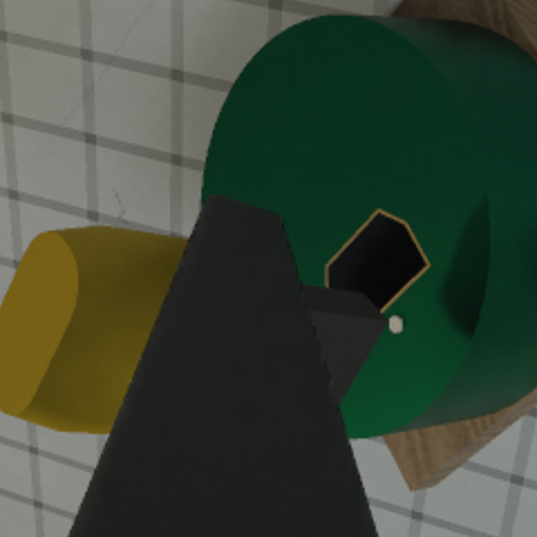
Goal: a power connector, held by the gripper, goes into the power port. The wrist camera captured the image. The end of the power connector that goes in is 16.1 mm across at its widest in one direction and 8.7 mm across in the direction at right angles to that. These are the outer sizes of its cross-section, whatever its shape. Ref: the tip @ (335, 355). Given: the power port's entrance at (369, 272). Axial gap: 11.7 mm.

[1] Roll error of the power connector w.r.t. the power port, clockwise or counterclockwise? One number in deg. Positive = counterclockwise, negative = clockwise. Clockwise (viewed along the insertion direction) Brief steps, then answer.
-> Across its tip, its midline runs from (303, 411) to (368, 297)
Matched to the power port, that would run from (292, 392) to (381, 317)
So it's rolled about 21° counterclockwise
Answer: 21
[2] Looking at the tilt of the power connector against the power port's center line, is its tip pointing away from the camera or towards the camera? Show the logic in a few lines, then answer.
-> If it were straight, the power connector would be seen about 48° from end-on
It's seen about 46° from end-on
Its rear end leans 48 - 46 = 2° towards the camera, so its tip points away from the camera
Answer: Away
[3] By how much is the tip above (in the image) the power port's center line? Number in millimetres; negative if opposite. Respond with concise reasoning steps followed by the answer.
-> Tip at (335, 355), power port at (369, 272)
Gap along the axis ≈ 11.7 mm
Pushed straight in, it lands at (408, 345)
Its miss has a component of 77.6 px down in the image
Scale that way ≈ 8.38 px/mm
Offset = 77.6 / 8.38 = 9.3 mm
Answer: -9.3
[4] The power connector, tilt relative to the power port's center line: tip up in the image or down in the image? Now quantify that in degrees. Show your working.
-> Tip at (335, 355)
30 mm back along its center line: (119, 333)
If it were straight, that would be at (115, 386)
The difference has a component of 52.2 px up in the image
At about 9.93 px/mm, that's 52.2 / 9.93 = 5.3 mm
Its rear end leans asin(5.3 / 30) = 10° that way, so its tip points down in the image
Answer: Down, 10°
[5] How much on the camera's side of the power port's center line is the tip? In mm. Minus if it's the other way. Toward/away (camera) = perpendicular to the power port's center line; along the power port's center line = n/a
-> 5.1
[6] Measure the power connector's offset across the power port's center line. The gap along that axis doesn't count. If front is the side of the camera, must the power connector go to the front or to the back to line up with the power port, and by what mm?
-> To the back, 5.1 mm.
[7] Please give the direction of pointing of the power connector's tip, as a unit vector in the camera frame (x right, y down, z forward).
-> [0.79, 0.11, 0.60]
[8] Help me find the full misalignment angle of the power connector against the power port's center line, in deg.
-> 10°
